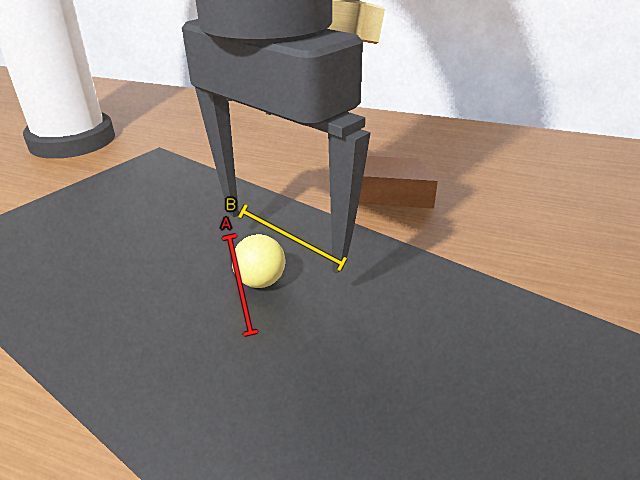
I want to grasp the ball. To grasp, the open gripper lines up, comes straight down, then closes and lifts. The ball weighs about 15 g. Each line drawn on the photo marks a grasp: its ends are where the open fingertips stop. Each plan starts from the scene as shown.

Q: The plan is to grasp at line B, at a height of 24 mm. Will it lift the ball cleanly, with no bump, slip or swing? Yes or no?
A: No

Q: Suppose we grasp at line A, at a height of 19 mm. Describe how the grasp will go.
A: A finger catches its edge, and pushes it aside.

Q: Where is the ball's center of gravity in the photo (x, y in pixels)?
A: (258, 261)
